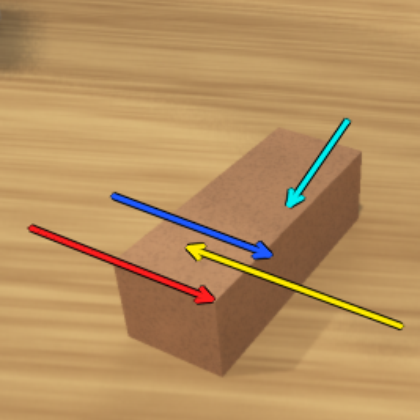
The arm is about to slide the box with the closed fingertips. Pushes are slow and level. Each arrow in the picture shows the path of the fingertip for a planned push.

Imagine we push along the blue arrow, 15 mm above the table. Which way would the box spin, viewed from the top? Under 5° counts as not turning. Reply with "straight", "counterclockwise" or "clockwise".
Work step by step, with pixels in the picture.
The push goes from [113, 196] to [268, 254].
In the picture, it goes mostly right.
The center of mass is at [254, 236]. Projected to the push's height, it's at [253, 222].
The push's line passes below the center of mass.
Pushing right, below the center of mass, turns it counterclockwise.
Answer: counterclockwise
